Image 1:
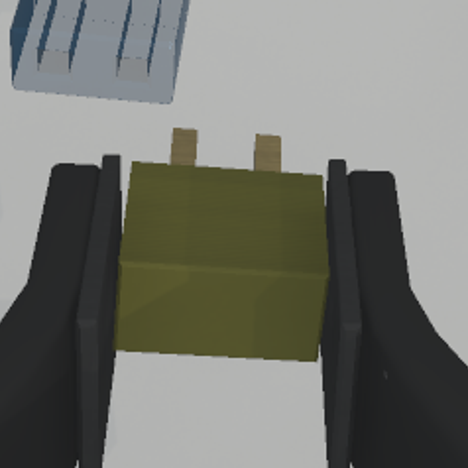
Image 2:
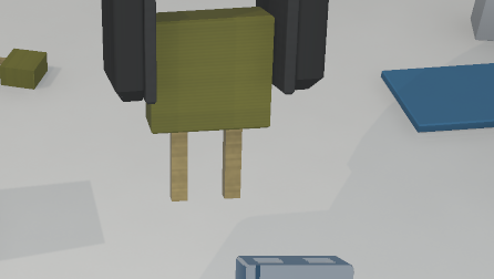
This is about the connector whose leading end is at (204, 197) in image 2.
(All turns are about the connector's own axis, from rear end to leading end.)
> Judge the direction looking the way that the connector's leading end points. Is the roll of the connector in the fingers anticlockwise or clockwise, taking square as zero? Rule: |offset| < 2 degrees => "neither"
clockwise
